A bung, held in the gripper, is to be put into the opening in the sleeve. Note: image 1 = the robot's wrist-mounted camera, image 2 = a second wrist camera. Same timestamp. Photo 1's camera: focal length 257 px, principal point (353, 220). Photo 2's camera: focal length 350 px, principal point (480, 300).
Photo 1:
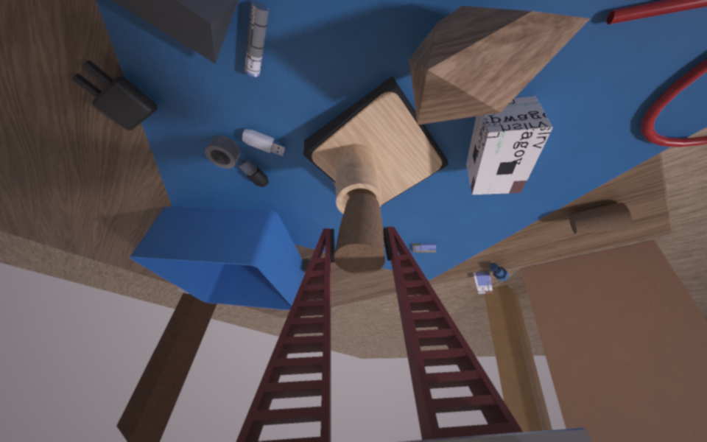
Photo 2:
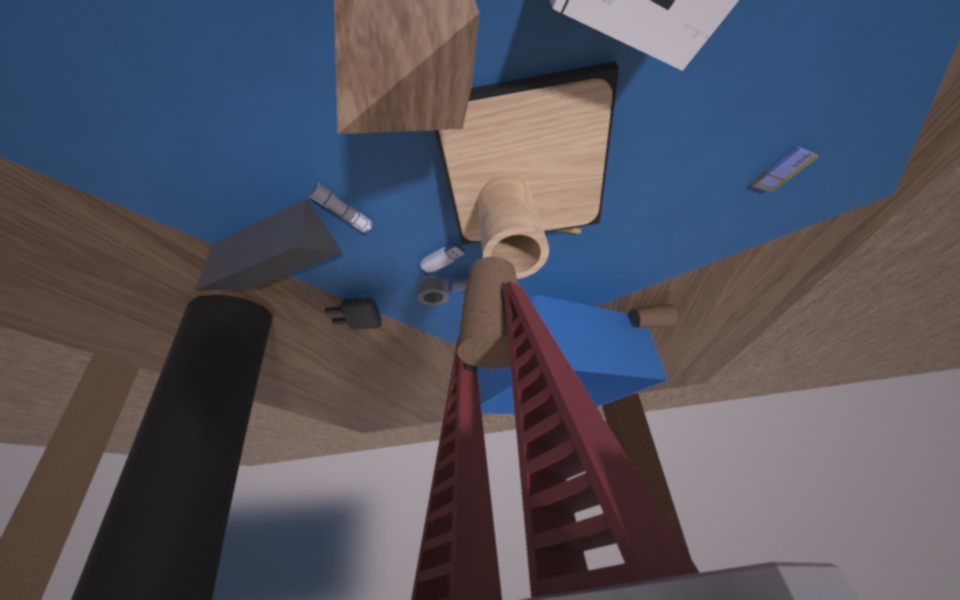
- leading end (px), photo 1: (362, 206)
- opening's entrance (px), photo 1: (359, 201)
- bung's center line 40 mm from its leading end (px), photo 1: (359, 257)
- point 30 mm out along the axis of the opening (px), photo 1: (362, 232)
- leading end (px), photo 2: (492, 272)
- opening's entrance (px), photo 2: (515, 255)
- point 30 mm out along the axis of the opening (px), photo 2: (524, 296)
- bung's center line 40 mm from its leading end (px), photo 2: (492, 349)
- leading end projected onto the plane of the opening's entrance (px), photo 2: (488, 242)
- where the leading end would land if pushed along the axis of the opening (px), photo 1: (360, 183)
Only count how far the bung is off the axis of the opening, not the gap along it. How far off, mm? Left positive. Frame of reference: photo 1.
-2.0 mm
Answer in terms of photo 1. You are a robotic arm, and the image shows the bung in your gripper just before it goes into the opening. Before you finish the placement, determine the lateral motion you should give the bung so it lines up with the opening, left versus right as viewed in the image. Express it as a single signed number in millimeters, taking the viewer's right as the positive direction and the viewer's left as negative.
-2.0 mm
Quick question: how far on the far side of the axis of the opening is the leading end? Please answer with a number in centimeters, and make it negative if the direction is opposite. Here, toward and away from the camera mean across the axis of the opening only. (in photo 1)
-1.71
